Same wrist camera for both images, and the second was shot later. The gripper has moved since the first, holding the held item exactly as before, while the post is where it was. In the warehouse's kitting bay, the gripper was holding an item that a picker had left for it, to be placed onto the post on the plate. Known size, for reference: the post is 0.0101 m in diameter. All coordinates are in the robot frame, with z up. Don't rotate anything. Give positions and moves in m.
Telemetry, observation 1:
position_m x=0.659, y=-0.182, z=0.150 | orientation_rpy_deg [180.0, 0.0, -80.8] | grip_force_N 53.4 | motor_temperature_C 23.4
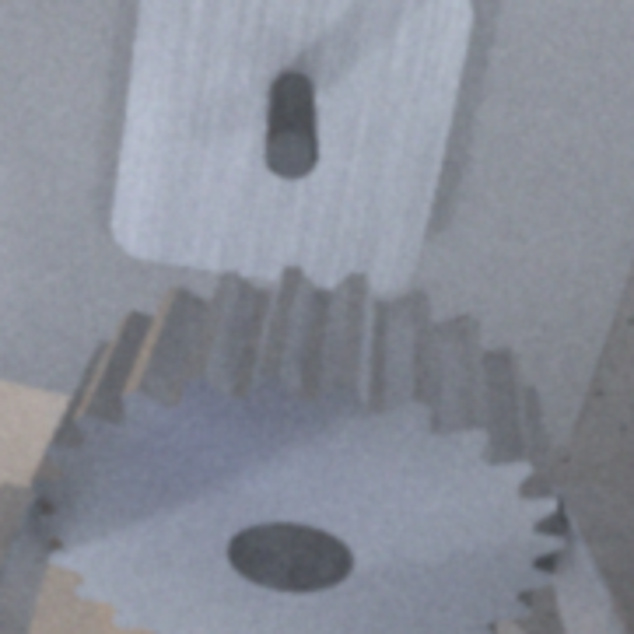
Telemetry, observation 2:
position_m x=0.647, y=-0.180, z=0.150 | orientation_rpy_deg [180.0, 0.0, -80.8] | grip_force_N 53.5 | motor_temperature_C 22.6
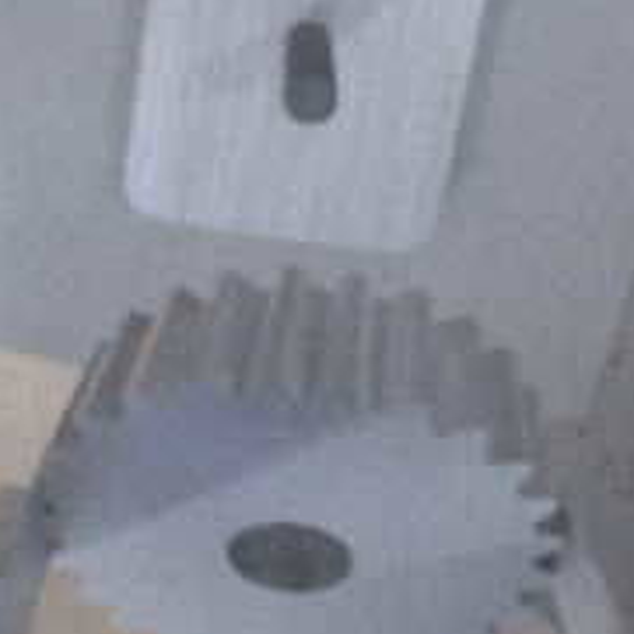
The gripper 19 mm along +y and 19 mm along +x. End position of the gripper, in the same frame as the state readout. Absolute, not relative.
x=0.666, y=-0.161, z=0.150
